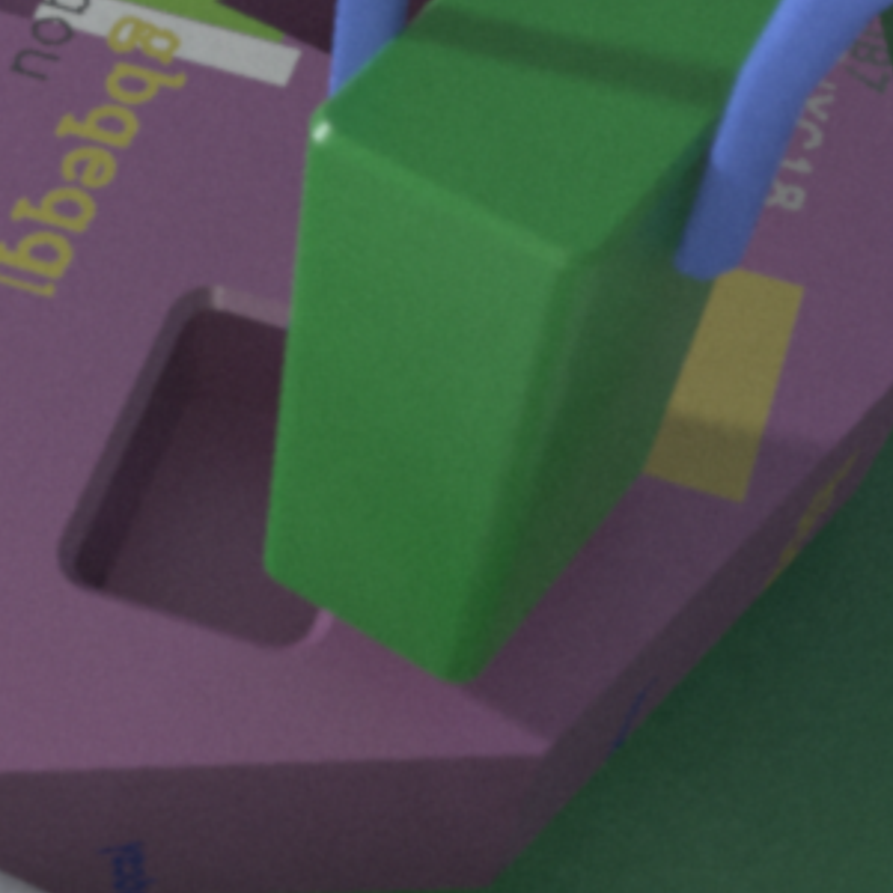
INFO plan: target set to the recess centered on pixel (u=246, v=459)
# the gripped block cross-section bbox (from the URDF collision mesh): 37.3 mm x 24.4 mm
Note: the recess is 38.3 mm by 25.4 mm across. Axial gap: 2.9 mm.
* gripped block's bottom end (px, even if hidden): (458, 513)
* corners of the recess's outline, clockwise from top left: (194, 290), (418, 356), (303, 646), (63, 569)
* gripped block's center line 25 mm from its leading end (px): (504, 330)
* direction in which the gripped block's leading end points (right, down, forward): [-0.03, 0.48, 0.88]
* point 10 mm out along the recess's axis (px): (250, 397)
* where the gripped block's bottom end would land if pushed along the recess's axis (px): (454, 529)
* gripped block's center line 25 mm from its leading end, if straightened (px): (500, 346)
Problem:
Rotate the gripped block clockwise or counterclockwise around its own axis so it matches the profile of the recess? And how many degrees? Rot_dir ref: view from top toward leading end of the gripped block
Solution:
16° counterclockwise
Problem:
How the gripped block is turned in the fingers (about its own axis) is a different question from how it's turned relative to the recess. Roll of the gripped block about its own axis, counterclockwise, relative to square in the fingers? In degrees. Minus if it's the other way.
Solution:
-9
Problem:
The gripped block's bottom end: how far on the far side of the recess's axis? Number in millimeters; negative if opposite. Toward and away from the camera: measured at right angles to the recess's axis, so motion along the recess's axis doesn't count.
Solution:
-5.0
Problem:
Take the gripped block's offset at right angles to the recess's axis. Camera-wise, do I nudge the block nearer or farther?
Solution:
farther
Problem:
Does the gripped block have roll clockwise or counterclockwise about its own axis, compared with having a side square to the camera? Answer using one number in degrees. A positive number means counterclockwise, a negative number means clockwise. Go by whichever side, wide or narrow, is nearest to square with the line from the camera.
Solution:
-21
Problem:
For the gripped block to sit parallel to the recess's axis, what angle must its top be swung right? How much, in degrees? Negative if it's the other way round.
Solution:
0
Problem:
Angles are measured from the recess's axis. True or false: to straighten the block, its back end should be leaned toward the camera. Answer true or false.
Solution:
true
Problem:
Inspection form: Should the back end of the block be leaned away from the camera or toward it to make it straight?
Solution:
The back end should be leaned 4° toward the camera.
